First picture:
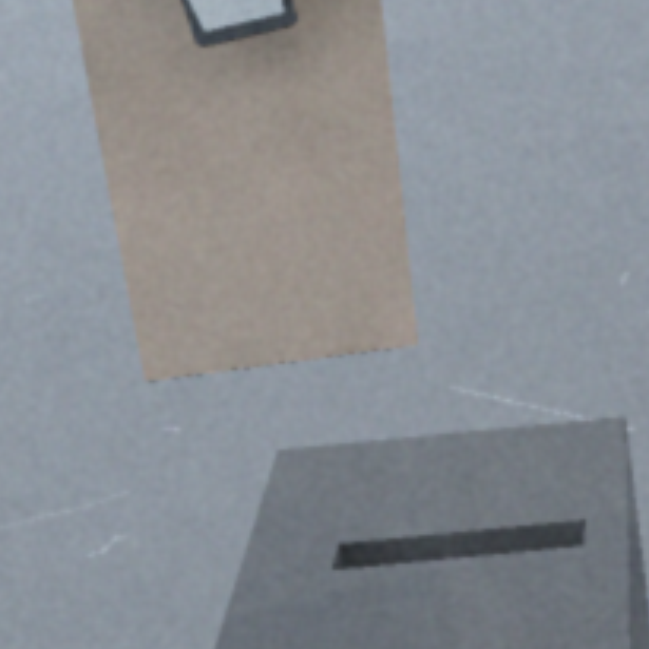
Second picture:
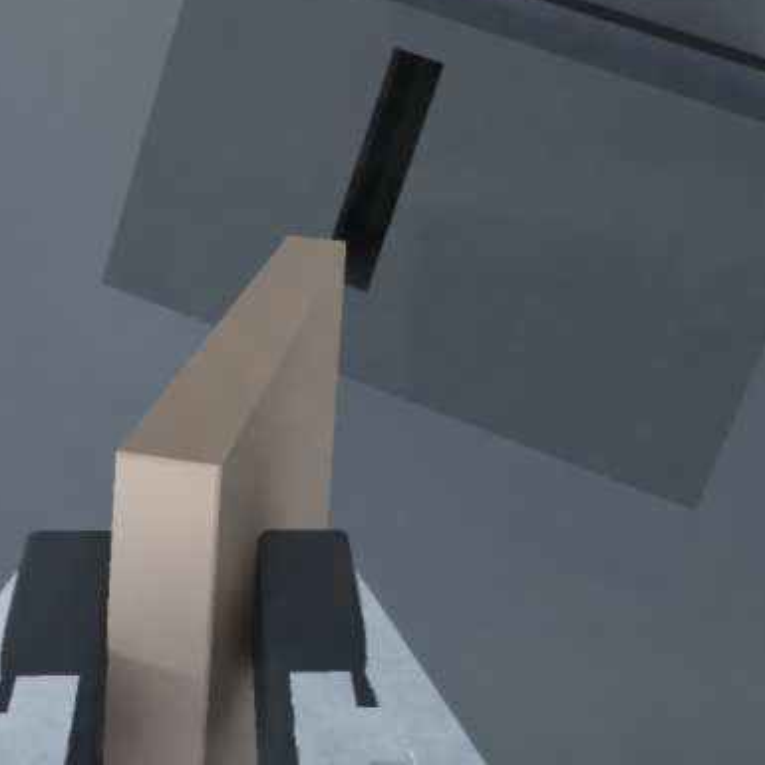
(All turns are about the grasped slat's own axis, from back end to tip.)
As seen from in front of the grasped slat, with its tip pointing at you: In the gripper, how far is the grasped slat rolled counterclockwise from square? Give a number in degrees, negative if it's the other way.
1.6
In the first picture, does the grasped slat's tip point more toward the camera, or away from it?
Away
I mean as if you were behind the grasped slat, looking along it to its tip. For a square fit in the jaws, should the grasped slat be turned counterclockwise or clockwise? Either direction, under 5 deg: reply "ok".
ok
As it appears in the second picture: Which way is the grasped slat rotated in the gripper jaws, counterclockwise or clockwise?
Clockwise
